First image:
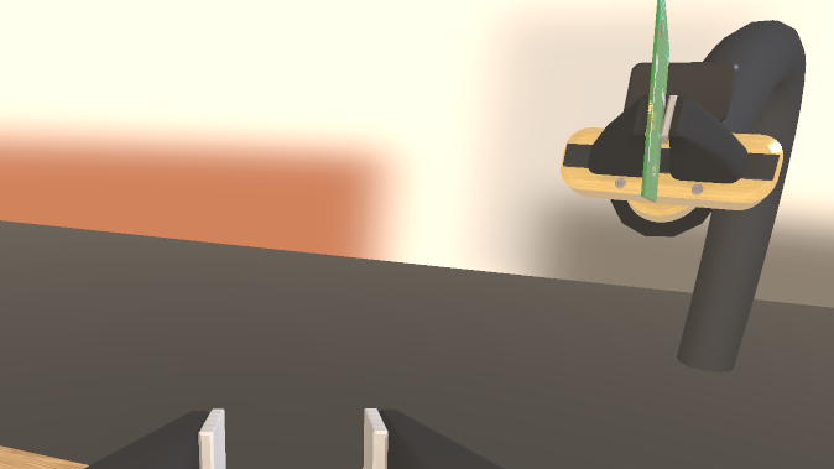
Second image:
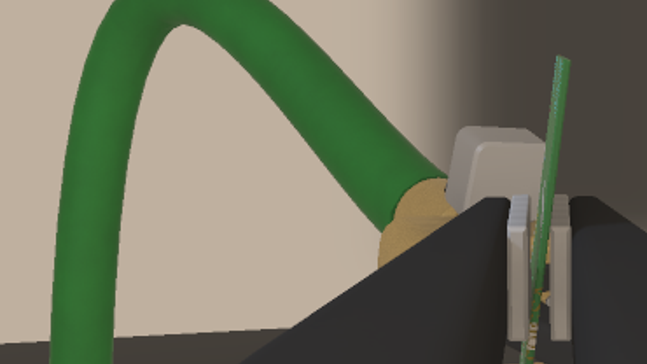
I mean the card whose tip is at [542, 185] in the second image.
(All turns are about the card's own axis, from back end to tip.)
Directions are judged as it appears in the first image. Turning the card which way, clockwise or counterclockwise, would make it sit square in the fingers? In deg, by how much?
7° clockwise
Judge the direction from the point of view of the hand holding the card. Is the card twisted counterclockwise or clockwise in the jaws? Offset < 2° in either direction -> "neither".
Clockwise
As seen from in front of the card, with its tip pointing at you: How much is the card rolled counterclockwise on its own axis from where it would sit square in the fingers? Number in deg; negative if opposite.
7
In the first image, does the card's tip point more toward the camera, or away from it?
Toward
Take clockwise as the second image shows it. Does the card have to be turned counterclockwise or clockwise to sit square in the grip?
Counterclockwise
